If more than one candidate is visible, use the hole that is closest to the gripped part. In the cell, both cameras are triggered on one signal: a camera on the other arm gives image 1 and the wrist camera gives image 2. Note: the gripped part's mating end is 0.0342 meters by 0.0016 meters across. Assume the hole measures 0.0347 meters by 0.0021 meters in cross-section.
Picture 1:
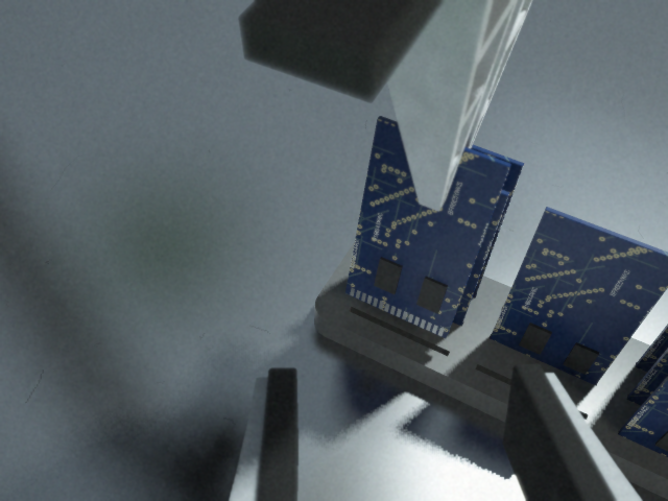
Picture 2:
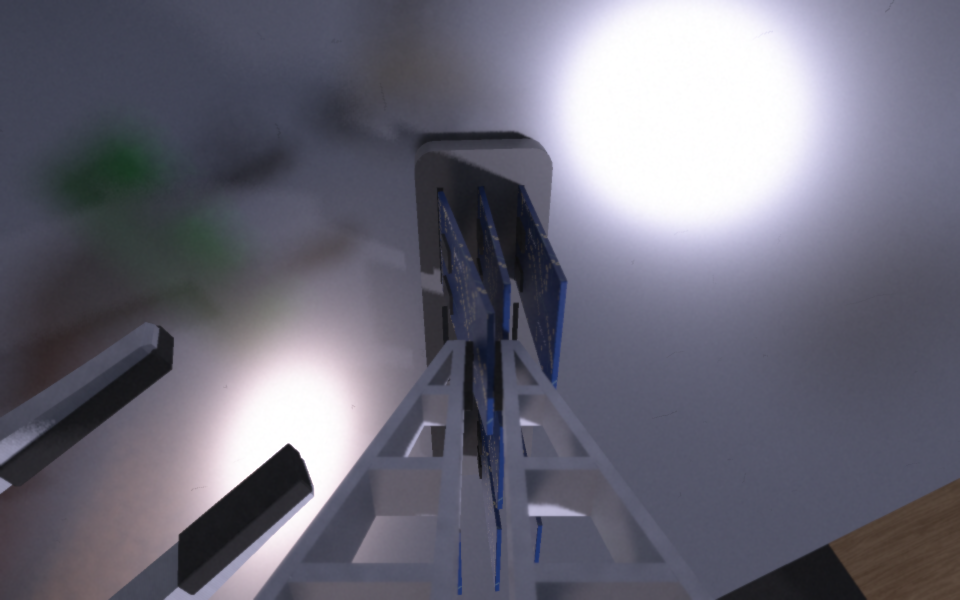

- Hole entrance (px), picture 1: (398, 330)
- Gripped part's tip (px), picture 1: (395, 314)
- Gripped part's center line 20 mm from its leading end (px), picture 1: (407, 270)
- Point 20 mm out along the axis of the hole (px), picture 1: (406, 293)
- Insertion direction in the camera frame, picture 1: [-0.05, 0.64, 0.77]
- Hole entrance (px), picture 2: (442, 238)
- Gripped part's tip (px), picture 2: (442, 243)
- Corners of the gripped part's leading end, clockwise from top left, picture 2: (437, 191), (443, 191), (447, 289), (442, 290)
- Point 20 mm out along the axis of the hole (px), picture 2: (444, 268)
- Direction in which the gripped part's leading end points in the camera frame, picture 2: [-0.22, -0.53, 0.82]
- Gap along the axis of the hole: 7.8 mm
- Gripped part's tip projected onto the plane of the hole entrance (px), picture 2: (441, 232)
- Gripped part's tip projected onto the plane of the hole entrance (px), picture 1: (392, 328)
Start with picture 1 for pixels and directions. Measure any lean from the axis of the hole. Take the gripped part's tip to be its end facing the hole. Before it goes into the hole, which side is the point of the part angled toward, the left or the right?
It's angled toward the left.
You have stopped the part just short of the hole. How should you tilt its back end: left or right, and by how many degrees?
Left, 2°
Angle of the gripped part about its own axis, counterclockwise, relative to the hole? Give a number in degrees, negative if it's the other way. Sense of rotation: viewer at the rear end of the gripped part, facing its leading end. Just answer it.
0
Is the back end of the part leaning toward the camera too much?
No
